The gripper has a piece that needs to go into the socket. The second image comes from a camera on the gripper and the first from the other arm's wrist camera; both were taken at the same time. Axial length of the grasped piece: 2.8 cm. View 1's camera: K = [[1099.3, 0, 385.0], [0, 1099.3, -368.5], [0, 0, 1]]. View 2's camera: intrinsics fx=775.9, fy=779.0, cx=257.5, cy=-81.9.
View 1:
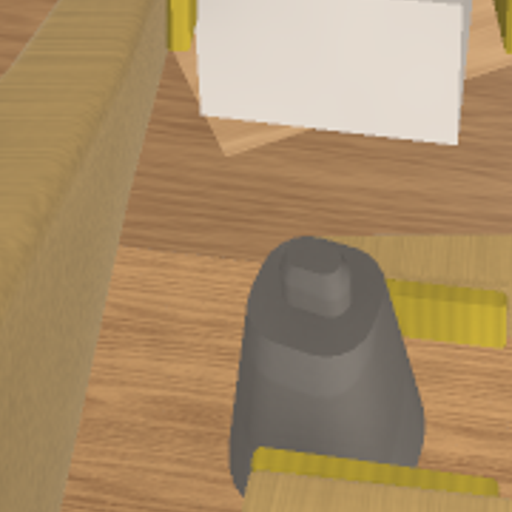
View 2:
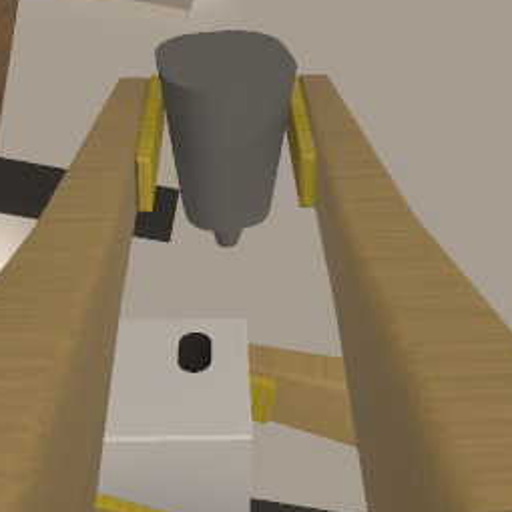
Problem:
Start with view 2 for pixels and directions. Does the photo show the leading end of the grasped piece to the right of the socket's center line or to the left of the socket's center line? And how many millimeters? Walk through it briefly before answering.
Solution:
Tip at (225, 235), socket at (194, 351)
Gap along the axis ≈ 21.0 mm
Pushed straight in, it lands at (221, 358)
Its miss has a component of 27.0 px to the right
Scale that way ≈ 6.43 px/mm
Offset = 27.0 / 6.43 = 4.2 mm
So: Right, 4.2 mm
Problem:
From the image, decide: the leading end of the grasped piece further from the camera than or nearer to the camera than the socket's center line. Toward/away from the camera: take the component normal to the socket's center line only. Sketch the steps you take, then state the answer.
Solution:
View 2: tip at (225, 235), socket at (194, 351)
View 1: tip at (313, 256), socket at (303, 63)
Let g be the gap along the axis, d the offset away from view 2's camera, and s the offset to the right in view 2
s ≈ 4.2 mm
In view 2 it looks 15.2 mm out along the axis: 0.77 g + 0.64 d - 0.01 s = 15.2
In view 1 it looks 0.5 mm across the axis (right is positive): -0.97 d - 0.22 s = 0.5
Solving: g = 21.0 mm, d = -1.5 mm
So: Nearer
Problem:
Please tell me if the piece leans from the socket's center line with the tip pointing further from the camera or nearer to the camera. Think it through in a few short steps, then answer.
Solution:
Tip at (225, 235)
20 mm back along its center line: (224, 111)
If it were straight, that would be at (229, 109)
The difference has a component of 1.9 px nearer to the camera
At about 2.92 px/mm, that's 1.9 / 2.92 = 0.7 mm
Its rear end leans asin(0.7 / 20) = 2° that way, so its tip points further from the camera
So: Further
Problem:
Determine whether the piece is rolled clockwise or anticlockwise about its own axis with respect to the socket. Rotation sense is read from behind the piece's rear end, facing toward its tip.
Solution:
Anticlockwise
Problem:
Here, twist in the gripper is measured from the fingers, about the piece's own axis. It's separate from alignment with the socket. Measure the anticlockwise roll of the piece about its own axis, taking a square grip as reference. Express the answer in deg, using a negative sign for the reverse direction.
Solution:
+11
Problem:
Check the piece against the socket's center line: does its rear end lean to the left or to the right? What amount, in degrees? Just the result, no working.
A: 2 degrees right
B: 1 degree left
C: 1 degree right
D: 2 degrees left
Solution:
D
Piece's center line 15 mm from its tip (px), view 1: (321, 354)
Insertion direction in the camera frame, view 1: [0.00, -0.93, -0.36]
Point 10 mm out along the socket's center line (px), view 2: (196, 294)
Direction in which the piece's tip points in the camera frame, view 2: [0.00, 0.98, 0.21]
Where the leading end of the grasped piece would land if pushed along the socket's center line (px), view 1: (309, 96)
